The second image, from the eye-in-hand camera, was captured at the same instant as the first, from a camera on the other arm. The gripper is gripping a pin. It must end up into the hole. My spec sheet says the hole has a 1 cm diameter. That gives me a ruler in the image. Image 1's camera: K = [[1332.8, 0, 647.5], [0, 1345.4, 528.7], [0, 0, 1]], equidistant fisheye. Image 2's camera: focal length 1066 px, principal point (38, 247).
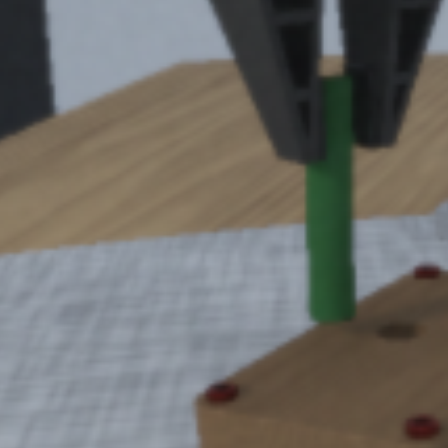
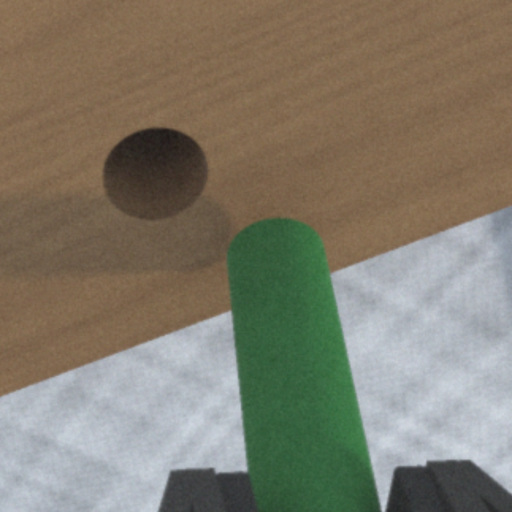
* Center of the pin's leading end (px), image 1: (332, 318)
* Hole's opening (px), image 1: (401, 331)
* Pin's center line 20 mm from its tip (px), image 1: (329, 214)
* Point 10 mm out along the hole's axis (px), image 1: (398, 281)
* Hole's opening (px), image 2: (155, 174)
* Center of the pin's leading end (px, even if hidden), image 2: (274, 253)
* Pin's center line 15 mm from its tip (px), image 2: (292, 364)
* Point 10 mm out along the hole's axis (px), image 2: (167, 232)
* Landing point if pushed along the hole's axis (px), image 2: (266, 231)
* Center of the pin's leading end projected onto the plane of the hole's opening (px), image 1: (334, 337)
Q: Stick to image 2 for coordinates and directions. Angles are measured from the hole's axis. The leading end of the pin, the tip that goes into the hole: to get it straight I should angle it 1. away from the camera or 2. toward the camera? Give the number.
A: 1
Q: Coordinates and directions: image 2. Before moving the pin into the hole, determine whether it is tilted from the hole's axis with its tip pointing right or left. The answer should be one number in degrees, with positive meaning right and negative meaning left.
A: 7
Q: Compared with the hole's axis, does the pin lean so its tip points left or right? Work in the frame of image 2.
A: Right
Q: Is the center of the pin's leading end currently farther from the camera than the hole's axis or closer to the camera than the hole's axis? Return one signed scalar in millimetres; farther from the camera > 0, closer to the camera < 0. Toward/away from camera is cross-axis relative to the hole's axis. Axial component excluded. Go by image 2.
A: 9.8
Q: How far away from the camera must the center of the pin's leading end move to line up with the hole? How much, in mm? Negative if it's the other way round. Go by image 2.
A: -9.8
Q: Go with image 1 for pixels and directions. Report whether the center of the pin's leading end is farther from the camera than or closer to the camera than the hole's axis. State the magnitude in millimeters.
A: 0.4 mm closer
